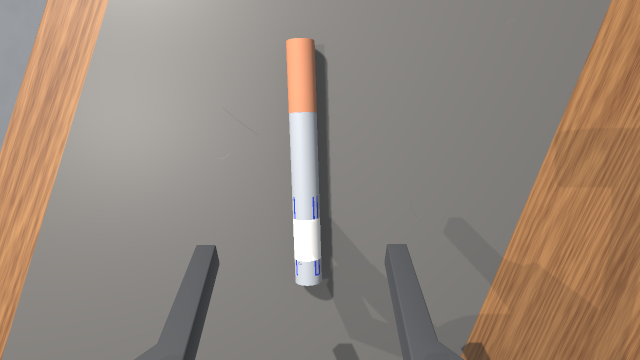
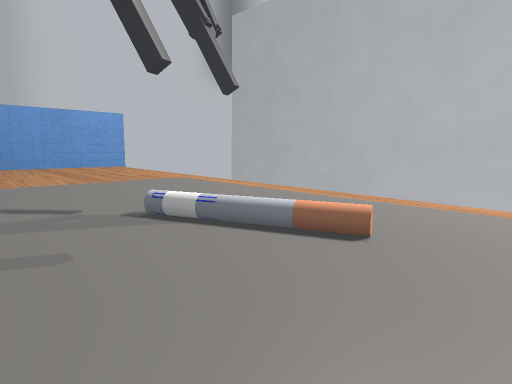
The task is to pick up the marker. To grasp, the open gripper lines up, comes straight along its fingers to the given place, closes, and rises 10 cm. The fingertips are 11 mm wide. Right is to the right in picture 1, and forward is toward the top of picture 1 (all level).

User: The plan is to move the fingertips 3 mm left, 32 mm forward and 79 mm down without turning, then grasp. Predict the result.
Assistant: It's held firmly, and lifts cleanly.

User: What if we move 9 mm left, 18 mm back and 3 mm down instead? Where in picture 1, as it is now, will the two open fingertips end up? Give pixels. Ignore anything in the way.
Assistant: [200, 295] and [362, 294]

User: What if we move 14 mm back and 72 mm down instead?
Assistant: [248, 241] and [363, 240]

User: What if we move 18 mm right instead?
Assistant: [263, 254] and [430, 253]

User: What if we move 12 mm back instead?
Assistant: [218, 283] and [385, 282]

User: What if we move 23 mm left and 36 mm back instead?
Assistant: [163, 340] and [328, 339]

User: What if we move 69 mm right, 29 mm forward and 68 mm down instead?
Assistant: [368, 168] and [485, 168]

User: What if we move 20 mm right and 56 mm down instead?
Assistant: [279, 224] and [403, 223]
